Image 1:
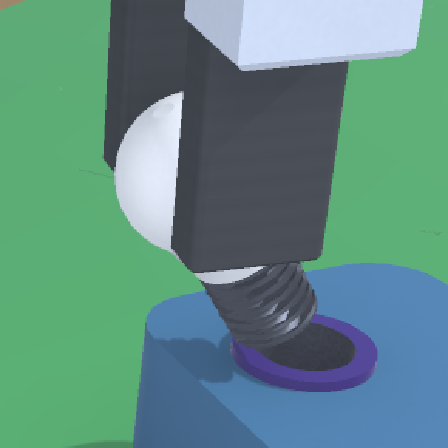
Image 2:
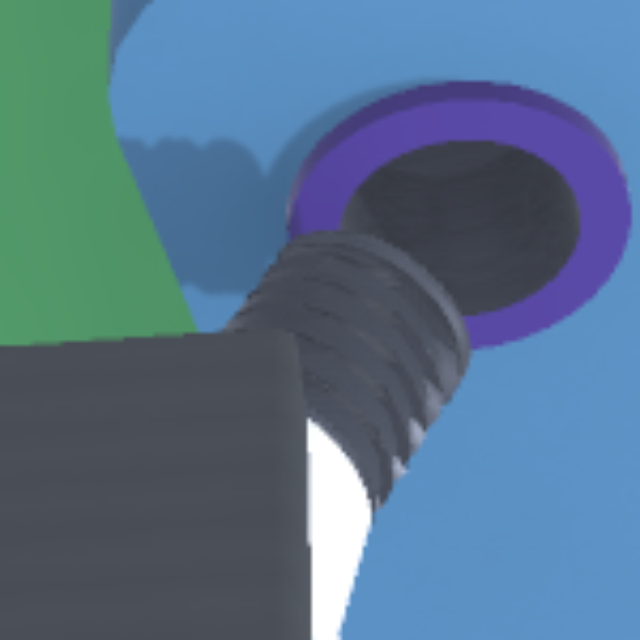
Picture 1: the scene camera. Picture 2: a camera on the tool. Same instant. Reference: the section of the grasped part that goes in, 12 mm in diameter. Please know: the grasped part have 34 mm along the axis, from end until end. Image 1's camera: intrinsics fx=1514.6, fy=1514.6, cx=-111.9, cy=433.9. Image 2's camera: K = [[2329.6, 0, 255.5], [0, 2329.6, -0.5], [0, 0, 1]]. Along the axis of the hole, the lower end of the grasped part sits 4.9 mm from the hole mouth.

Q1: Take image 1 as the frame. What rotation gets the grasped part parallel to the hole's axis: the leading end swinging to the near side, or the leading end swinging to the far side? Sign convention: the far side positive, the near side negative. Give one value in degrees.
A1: -16
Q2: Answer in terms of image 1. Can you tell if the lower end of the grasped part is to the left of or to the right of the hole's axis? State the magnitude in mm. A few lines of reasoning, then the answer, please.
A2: Leading end at (275, 317), hole at (304, 345)
Gap along the axis ≈ 4.9 mm
Pushed straight in, it lands at (269, 350)
Its miss has a component of 33.1 px left
Scale that way ≈ 7.88 px/mm
Offset = 33.1 / 7.88 = 4.2 mm
=> 4.2 mm left
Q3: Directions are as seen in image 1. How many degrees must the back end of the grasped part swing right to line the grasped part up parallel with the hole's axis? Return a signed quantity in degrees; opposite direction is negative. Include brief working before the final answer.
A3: Leading end at (275, 317)
30 mm back along its center line: (178, 139)
If it were straight, that would be at (310, 94)
The difference has a component of 121.2 px left
At about 8.64 px/mm, that's 121.2 / 8.64 = 14.0 mm
Its back end leans asin(14.0 / 30) = 28° that way, so its leading end points right
=> 28
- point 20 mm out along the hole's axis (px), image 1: (328, 205)
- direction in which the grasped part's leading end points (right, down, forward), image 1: [0.52, 0.66, 0.54]
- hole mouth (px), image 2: (459, 231)
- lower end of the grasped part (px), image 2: (375, 310)
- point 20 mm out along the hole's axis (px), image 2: (501, 520)
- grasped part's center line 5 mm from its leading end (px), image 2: (330, 373)
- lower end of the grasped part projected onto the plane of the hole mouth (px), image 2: (369, 246)
